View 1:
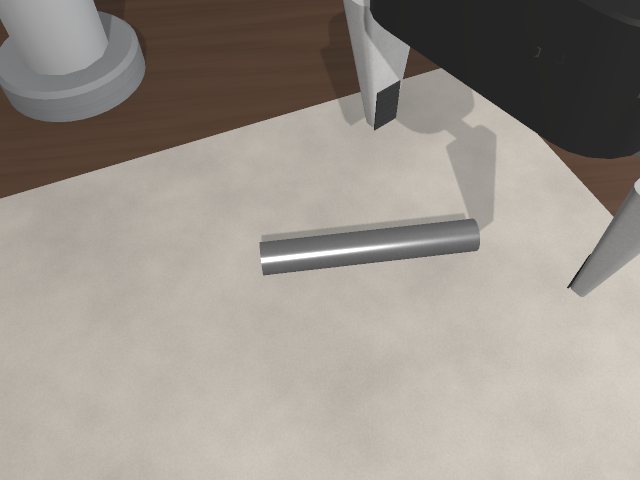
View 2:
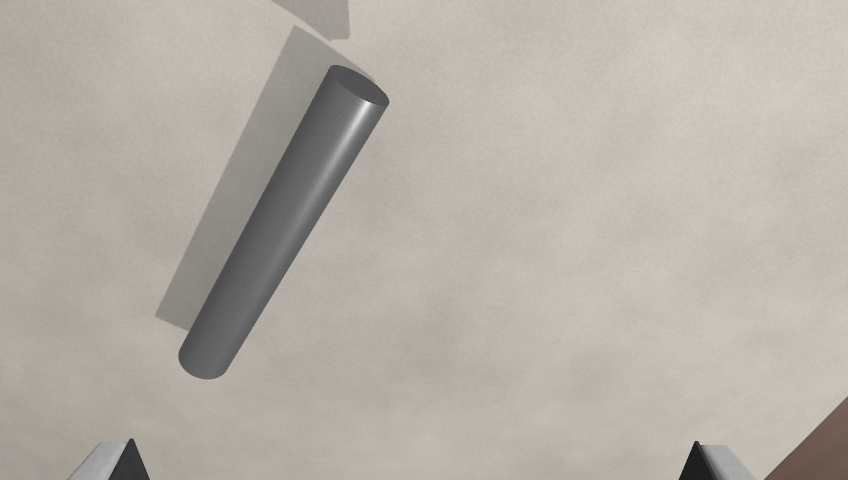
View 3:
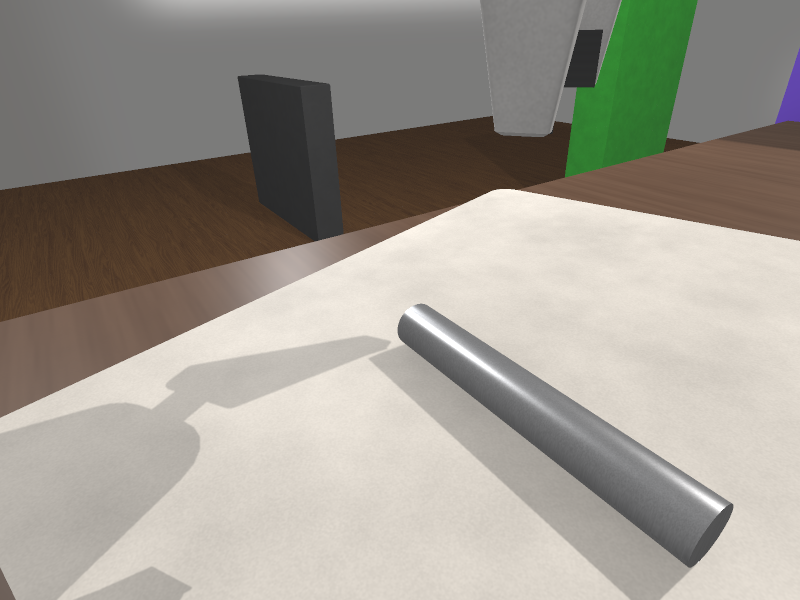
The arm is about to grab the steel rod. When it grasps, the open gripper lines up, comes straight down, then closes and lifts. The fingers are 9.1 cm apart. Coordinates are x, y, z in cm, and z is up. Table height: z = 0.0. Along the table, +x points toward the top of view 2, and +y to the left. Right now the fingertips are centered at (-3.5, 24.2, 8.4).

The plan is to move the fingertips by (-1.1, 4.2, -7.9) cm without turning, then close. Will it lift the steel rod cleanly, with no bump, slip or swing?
Yes.
